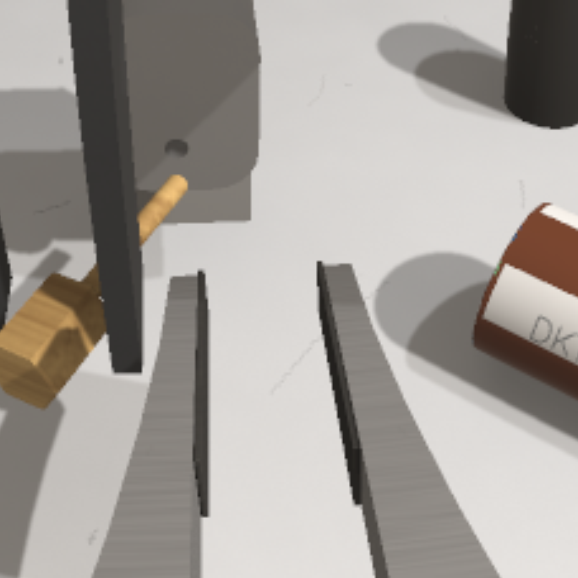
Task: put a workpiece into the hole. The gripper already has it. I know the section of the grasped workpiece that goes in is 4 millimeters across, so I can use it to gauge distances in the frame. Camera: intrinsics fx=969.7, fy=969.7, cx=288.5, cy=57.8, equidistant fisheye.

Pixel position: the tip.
(179, 182)
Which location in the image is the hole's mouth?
(176, 148)
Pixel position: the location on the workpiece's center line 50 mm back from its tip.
(26, 366)
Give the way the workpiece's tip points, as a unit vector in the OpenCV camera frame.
[0.38, -0.46, 0.80]
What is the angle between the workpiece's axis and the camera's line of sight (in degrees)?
46 degrees
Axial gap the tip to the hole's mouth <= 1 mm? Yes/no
No
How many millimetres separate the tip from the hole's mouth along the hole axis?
9.7 mm
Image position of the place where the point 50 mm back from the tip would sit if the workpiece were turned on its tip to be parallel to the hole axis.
(185, 400)
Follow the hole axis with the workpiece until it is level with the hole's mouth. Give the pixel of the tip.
(178, 150)
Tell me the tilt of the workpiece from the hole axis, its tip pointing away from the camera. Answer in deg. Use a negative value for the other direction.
1
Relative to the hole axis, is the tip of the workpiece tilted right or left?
Right
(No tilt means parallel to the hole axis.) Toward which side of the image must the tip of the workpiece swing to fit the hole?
Left
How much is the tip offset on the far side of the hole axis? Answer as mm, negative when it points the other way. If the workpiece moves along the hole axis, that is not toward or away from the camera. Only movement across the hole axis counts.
0.3
